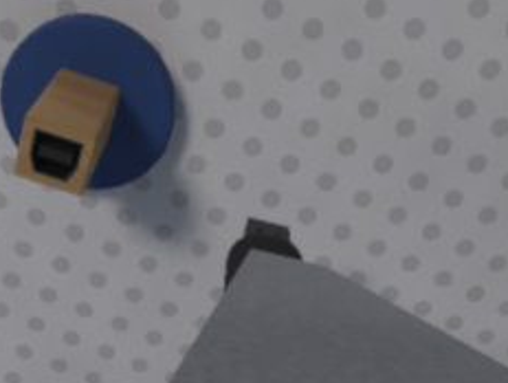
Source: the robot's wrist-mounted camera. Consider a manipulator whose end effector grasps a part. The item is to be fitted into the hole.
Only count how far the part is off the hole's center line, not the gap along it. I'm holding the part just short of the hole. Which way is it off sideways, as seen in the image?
Right.

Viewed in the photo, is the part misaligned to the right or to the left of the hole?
Right

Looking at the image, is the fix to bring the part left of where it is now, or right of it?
The fix is to bring it left.

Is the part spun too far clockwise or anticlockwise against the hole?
anticlockwise

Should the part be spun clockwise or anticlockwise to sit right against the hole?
clockwise

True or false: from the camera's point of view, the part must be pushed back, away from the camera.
False

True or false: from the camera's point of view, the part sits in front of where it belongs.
False

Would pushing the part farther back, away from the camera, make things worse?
Yes
